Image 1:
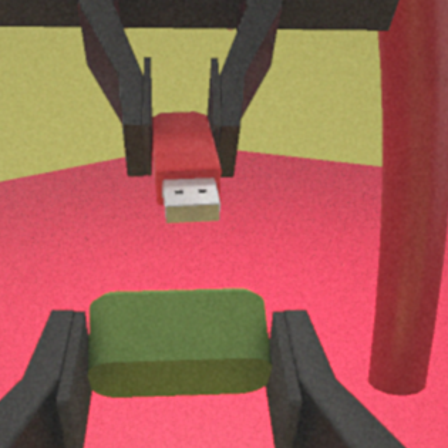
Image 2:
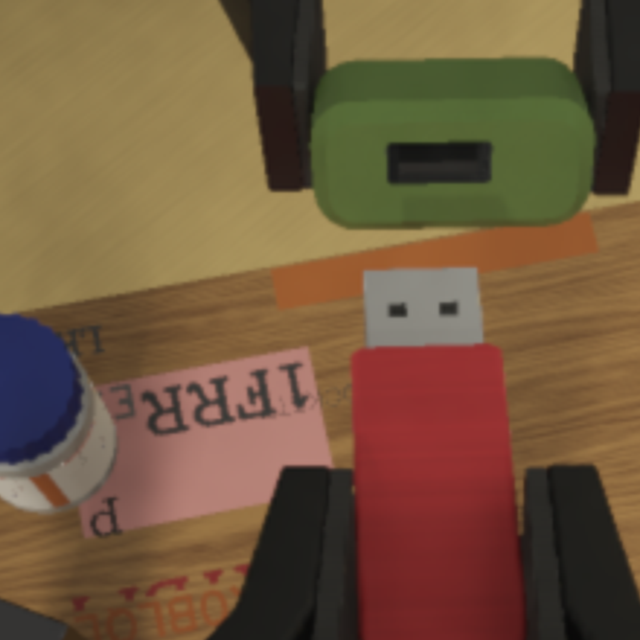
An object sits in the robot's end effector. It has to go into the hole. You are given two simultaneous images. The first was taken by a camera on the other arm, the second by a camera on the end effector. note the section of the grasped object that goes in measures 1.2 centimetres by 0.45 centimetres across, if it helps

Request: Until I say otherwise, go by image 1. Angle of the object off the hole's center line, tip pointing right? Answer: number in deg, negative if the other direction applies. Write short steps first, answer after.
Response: Tip at [192, 213]
30 mm back along its center line: [182, 154]
If it were straight, that would be at [186, 114]
The difference has a component of 5.6 px left
At about 4.06 px/mm, that's 5.6 / 4.06 = 1.4 mm
Its rear end leans asin(1.4 / 30) = 3° that way, so its tip points right
So: +3

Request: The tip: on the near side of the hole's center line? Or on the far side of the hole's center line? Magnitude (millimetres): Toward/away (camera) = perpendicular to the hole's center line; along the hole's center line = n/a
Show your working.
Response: Image 1: tip at [192, 213], hole at [185, 303]
Image 2: tip at [420, 281], hole at [439, 163]
Let g be the gap along the axis, d the offset away from image 1's camera, and s the offset to the right in image 1
s ≈ 2.7 mm
In image 1 it looks 19.3 mm out along the axis: 0.85 g - 0.53 d + 0.01 s = 19.3
In image 2 it looks 11.8 mm out along the axis: 0.39 g + 0.91 d - 0.14 s = 11.8
Solving: g = 24.5 mm, d = 2.9 mm
So: Far side, 2.9 mm

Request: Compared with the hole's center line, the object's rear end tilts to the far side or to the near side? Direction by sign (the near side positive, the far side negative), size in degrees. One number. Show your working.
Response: Tip at [192, 213]
30 mm back along its center line: [182, 154]
If it were straight, that would be at [186, 114]
The difference has a component of 33.5 px to the far side
At about 3.14 px/mm, that's 33.5 / 3.14 = 10.7 mm
Its rear end leans asin(10.7 / 30) = 21° that way, so its tip points to the near side
So: -21
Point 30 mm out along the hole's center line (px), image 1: [178, 185]
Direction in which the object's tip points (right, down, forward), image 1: [0.07, 0.69, -0.72]
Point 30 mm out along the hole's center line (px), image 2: [449, 281]
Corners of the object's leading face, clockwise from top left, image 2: [363, 268], [477, 265], [475, 294], [364, 297]
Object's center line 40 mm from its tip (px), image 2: [440, 617]
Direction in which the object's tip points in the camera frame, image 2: [-0.05, -0.88, 0.48]
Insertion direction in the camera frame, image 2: [-0.03, -0.65, 0.76]
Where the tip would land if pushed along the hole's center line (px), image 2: [415, 185]
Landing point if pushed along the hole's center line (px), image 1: [199, 310]

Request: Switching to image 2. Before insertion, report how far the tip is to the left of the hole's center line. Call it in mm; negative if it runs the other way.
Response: +3.1

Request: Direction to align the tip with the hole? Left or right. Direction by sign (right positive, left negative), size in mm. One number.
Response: +3.1
